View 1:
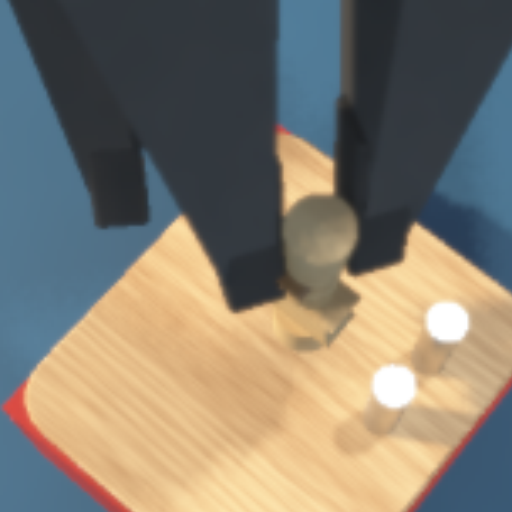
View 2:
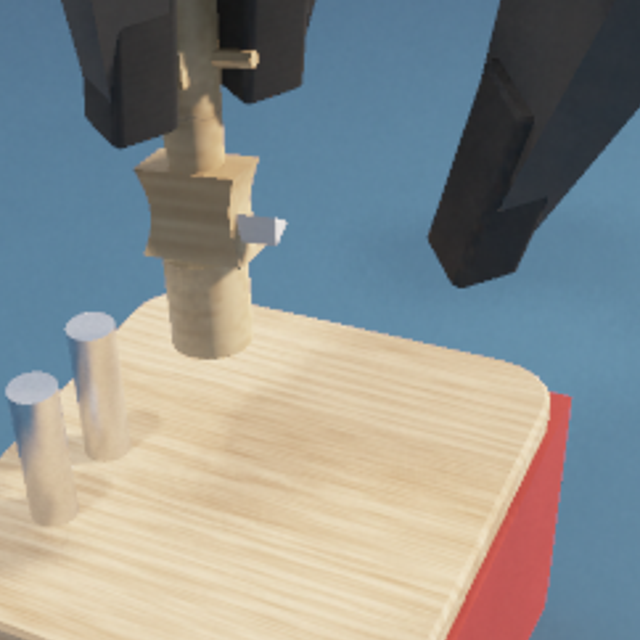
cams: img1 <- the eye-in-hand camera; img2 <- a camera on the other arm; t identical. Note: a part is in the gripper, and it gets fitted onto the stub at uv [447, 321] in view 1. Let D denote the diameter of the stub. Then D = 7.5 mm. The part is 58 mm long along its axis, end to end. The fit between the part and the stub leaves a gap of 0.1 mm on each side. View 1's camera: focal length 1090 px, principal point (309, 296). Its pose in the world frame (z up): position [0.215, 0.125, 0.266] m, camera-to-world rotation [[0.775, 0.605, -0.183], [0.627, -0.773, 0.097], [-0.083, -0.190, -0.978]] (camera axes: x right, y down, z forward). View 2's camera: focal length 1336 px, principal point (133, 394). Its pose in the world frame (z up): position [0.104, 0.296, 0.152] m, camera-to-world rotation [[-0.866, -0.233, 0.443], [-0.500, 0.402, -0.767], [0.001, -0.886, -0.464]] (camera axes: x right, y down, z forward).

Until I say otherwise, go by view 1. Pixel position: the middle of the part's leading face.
(304, 321)
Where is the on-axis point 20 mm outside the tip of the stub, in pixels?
(466, 283)
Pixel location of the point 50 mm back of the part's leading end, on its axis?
(317, 246)
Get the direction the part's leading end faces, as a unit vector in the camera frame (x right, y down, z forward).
[-0.04, 0.23, 0.97]
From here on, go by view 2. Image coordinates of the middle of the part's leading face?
(213, 340)
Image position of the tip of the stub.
(31, 387)
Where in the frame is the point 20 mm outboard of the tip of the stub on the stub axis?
(9, 268)
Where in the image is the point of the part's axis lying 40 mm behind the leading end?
(186, 66)
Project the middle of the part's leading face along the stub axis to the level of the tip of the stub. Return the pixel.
(213, 350)
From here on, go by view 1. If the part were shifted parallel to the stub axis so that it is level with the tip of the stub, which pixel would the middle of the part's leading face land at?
(304, 324)
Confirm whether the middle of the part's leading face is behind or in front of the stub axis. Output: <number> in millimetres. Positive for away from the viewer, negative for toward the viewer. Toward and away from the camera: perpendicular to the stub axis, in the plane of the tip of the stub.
-9.1
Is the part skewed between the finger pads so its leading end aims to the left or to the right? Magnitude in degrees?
right, 3 deg
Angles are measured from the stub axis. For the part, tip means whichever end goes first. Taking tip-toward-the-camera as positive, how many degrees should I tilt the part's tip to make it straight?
7 degrees
